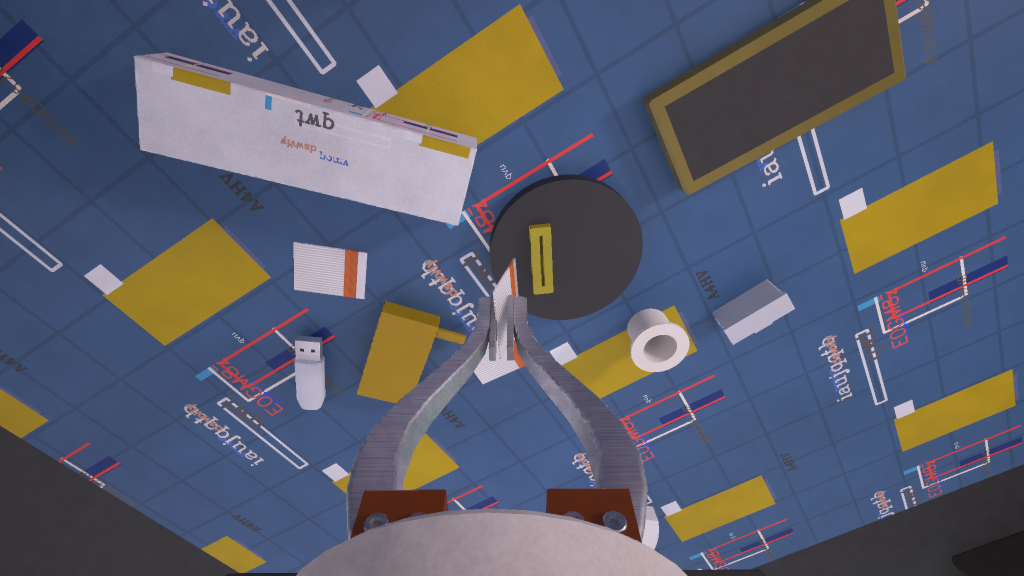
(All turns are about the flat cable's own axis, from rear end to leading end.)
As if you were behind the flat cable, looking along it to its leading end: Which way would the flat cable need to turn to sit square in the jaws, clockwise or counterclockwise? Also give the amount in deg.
clockwise, 4 deg
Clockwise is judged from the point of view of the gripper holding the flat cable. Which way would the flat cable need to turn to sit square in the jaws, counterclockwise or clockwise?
clockwise
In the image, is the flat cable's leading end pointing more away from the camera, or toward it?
away
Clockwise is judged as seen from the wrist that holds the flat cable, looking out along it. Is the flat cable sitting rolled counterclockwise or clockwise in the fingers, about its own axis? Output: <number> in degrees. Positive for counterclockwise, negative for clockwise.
4
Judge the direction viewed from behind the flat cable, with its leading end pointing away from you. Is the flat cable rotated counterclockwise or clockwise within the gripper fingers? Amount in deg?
counterclockwise, 4 deg
